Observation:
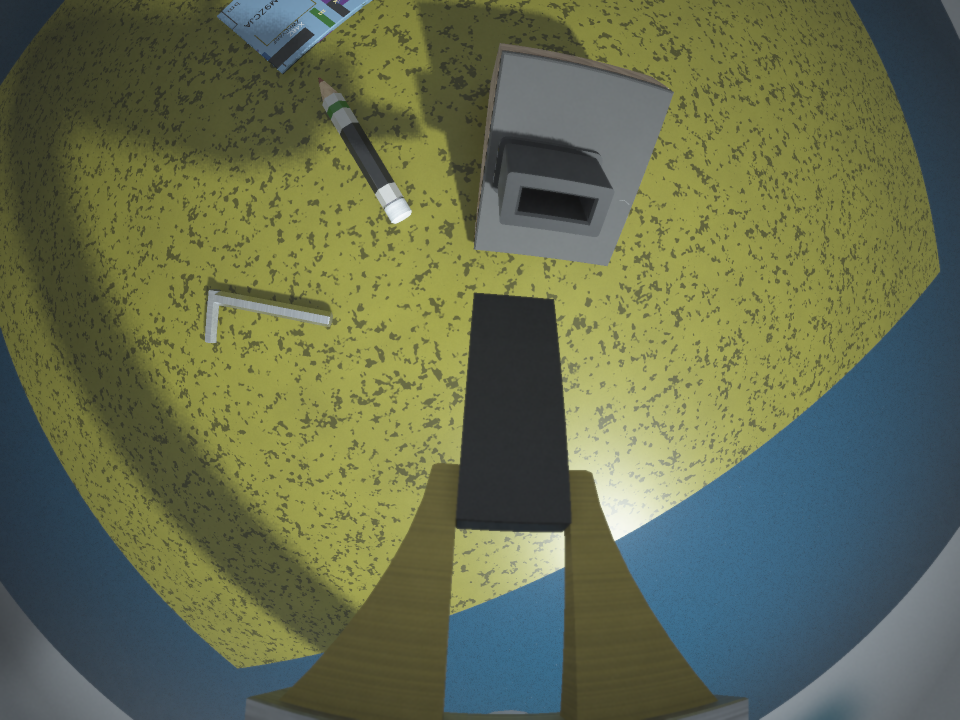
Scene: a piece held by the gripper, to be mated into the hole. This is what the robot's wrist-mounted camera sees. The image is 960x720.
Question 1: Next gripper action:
Swing the piece's rear end 2.1° right, pivoting on its tip. Turn it 3.3° clockwise, as seen from its rear end. Move the piece 18.7 mm right and 10.3 mm toward the camera. Then guide it straight in.
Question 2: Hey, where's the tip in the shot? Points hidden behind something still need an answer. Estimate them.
[512, 304]
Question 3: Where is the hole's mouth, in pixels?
[556, 206]
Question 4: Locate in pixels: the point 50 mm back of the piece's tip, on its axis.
[513, 460]
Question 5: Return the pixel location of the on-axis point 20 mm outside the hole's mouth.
[565, 238]
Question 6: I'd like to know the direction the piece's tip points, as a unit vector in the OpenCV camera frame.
[0.04, -0.79, 0.61]
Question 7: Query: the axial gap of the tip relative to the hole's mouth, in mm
34.9 mm
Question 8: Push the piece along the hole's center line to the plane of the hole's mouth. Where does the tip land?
[508, 237]
